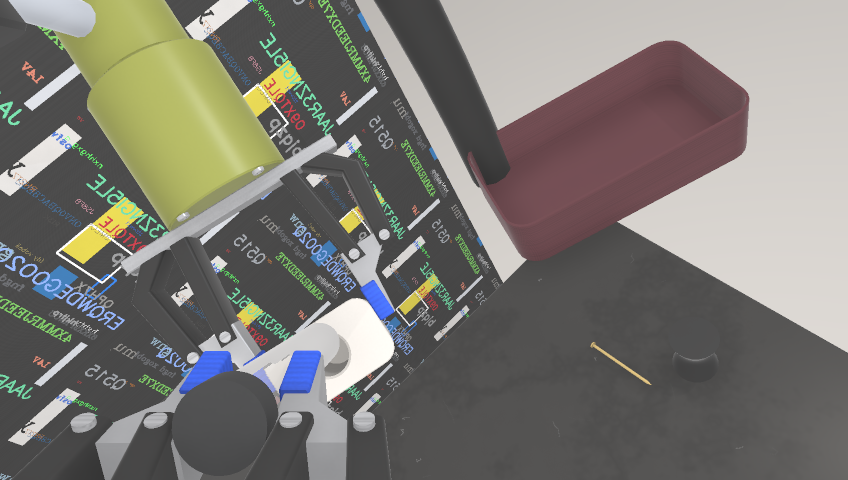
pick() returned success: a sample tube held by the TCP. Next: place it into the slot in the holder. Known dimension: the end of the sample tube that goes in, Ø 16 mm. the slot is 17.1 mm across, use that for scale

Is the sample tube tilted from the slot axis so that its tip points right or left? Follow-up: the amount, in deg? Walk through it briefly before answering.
Tip at x=320, y=342
50 mm back along its center line: x=292, y=366
If it were straight, that would be at x=304, y=353
The difference has a component of 11.9 px left
At about 3.24 px/mm, that's 11.9 / 3.24 = 3.7 mm
Its rear end leans asin(3.7 / 50) = 4° that way, so its tip points right
=> right, 4°
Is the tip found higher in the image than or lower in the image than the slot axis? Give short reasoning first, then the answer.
Tip at x=320, y=342, slot at x=327, y=355
Gap along the axis ≈ 5.9 mm
Pushed straight in, it lands at x=321, y=341
Its miss has a component of 13.9 px up in the image
Scale that way ≈ 2.49 px/mm
Offset = 13.9 / 2.49 = 5.6 mm
=> higher
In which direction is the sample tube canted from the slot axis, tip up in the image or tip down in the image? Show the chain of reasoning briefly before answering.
Tip at x=320, y=342
50 mm back along its center line: x=292, y=366
If it were straight, that would be at x=304, y=353
The difference has a component of 12.6 px down in the image
At about 3.25 px/mm, that's 12.6 / 3.25 = 3.9 mm
Its rear end leans asin(3.9 / 50) = 4° that way, so its tip points up in the image
=> up
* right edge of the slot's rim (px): x=348, y=355
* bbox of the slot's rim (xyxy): [306, 334, 348, 376]
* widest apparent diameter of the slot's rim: 43 px
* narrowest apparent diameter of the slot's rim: 42 px
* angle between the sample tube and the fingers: 23°
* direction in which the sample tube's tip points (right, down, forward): [0.00, 0.02, 1.00]
